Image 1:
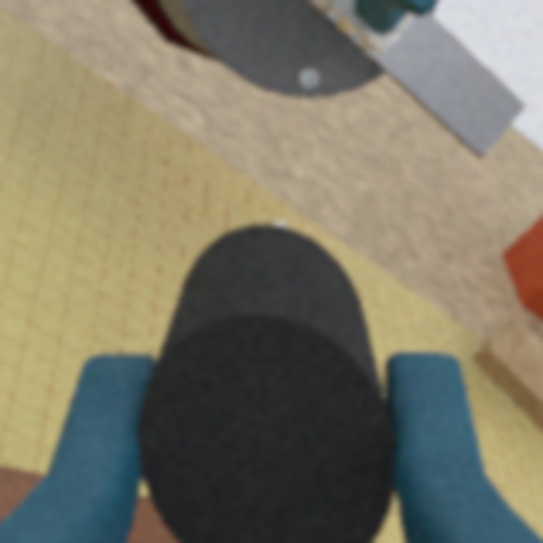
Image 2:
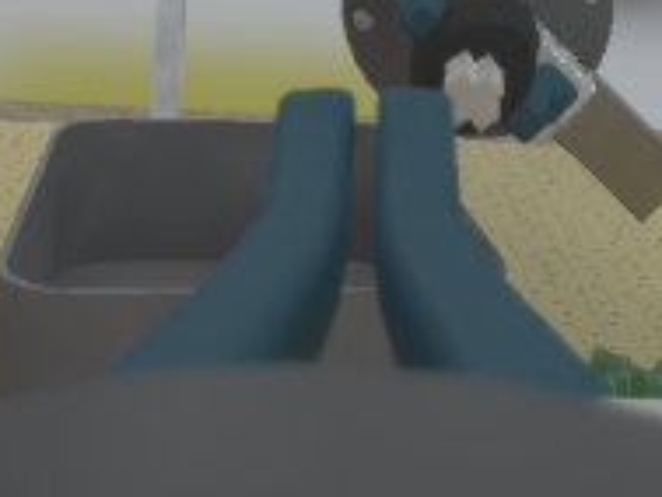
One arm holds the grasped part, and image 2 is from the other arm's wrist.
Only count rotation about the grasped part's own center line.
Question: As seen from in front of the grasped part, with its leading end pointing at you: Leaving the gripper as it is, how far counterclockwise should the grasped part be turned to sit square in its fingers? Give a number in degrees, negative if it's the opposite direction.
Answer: 10
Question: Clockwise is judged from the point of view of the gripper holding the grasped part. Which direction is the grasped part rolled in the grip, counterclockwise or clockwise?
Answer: Counterclockwise
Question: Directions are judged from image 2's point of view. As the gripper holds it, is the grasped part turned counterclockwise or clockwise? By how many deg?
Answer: 10 deg clockwise
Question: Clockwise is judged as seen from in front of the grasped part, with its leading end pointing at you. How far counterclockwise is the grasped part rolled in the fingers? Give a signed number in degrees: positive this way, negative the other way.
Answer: -10
